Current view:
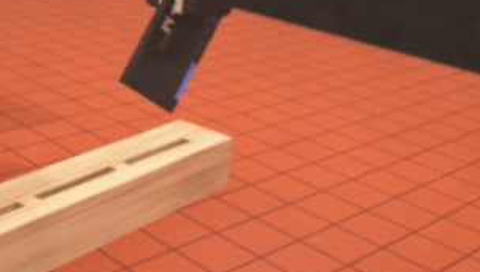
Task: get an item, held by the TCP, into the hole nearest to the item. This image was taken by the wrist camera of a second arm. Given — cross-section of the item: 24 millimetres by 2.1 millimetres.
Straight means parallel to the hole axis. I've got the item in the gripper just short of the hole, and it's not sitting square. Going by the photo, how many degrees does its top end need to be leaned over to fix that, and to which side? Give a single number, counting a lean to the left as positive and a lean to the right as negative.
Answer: 24°

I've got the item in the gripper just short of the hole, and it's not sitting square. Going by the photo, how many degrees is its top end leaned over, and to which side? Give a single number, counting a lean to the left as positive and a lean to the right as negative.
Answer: -24°

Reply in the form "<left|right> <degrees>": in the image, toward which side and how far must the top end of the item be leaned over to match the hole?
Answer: left 24

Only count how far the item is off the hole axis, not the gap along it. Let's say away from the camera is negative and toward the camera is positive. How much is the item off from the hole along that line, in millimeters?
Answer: -3.0 mm

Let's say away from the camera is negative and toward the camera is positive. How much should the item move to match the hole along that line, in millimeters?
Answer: +3.0 mm

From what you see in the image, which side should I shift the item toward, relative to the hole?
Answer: The right

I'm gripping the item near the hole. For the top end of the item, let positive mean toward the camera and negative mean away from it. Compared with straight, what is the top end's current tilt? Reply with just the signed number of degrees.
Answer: -22

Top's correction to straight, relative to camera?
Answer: 22° toward the camera.
